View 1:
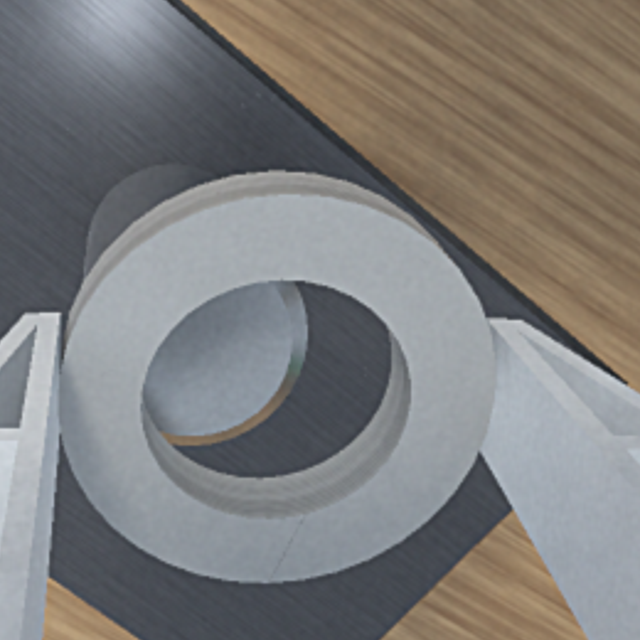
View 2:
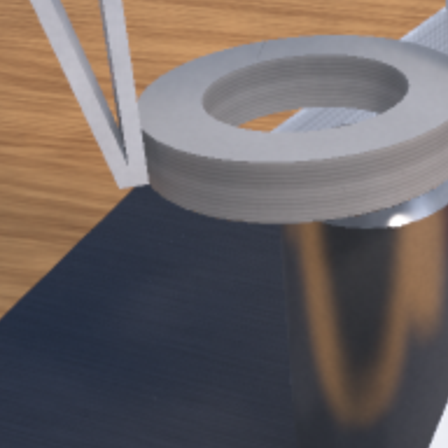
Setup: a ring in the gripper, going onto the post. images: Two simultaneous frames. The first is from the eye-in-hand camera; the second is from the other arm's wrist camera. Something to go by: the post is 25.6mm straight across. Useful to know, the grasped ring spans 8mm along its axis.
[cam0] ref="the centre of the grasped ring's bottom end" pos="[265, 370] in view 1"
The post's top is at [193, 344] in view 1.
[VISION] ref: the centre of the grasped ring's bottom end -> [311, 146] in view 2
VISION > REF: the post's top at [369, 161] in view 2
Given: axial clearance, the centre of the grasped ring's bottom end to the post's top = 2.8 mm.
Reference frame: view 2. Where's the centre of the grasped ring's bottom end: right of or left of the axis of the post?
Left
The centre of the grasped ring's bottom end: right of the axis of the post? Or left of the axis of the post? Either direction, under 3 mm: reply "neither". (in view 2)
Left
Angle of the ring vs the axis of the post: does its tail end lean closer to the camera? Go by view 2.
No
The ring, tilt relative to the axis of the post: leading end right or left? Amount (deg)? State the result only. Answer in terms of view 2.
Right, 2 deg
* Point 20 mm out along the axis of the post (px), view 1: [208, 410]
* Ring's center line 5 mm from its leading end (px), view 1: [271, 391]
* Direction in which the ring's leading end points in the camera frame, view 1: [0.01, -0.44, 0.90]
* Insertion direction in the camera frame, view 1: [0.01, -0.33, 0.95]
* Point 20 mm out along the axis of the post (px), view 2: [366, 29]
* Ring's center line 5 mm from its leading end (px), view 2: [308, 112]
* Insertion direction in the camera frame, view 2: [-0.02, 0.87, 0.49]
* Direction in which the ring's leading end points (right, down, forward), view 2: [0.03, 0.92, 0.38]
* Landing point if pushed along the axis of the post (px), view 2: [312, 164]
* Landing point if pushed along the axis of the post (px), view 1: [261, 362]
